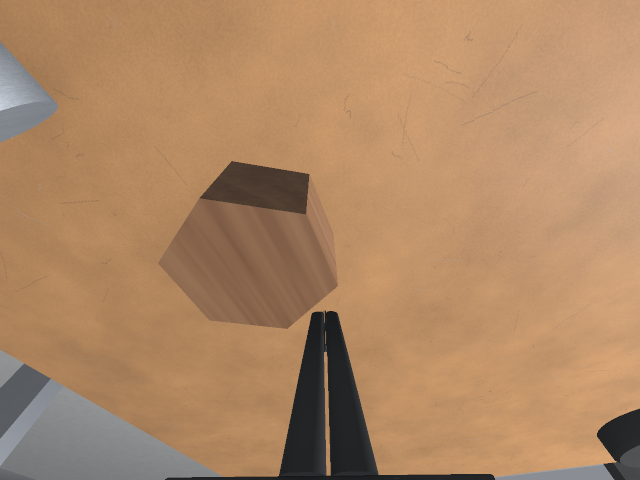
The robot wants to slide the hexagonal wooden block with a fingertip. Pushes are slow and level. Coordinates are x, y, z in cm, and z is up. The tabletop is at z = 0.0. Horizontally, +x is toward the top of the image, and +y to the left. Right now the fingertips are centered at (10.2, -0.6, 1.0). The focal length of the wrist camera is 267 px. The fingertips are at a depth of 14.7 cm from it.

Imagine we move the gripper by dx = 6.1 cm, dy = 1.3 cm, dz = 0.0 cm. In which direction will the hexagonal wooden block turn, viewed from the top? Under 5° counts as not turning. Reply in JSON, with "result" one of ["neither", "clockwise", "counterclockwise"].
{"result": "counterclockwise"}

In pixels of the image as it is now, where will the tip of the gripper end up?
(294, 216)
